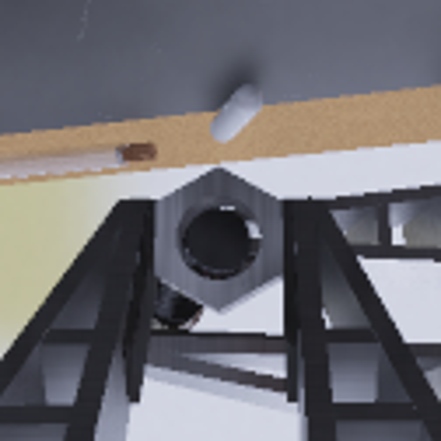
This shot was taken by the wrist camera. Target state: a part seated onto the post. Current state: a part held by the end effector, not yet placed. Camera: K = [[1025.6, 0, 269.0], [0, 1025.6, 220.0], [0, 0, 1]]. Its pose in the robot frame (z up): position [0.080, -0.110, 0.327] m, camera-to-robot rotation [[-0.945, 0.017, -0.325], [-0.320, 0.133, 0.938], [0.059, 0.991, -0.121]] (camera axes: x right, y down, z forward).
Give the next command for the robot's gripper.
Swing the part's tail end 17° right and 11° up in the image, pivoting on its leading end. Shift the part 1 mm right and 2 mm up in the image. Then guide it straight on.
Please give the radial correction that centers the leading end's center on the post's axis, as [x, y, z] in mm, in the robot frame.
[-1.1, 0.4, -2.1]
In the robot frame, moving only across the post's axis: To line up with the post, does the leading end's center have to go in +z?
no
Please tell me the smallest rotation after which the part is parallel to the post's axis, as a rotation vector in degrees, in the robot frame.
[9, 4, -18]
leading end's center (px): (221, 246)
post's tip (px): (219, 239)
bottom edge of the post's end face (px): (218, 272)
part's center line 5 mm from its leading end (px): (219, 239)
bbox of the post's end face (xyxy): [186, 206, 252, 272]
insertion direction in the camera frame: [-0.30, 0.33, 0.89]
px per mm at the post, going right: 8.7
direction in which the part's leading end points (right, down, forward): [0.00, 0.17, 0.99]
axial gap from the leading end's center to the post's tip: 4 mm
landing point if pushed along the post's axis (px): (212, 257)
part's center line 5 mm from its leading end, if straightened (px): (234, 231)
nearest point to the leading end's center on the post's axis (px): (229, 227)
